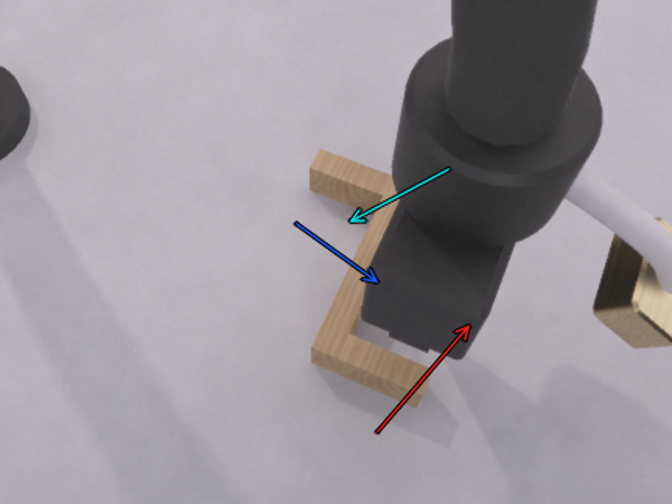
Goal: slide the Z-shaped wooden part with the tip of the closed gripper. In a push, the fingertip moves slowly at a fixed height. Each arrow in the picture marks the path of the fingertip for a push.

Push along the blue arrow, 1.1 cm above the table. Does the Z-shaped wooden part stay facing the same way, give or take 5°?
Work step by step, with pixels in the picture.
The push goes from (296, 223) to (376, 281).
In the picture, it goes mostly right.
The center of mass is at (365, 271).
The push's line passes through the center of mass.
Pushing right, through the center of mass, slides it with almost no turn.
Answer: Yes
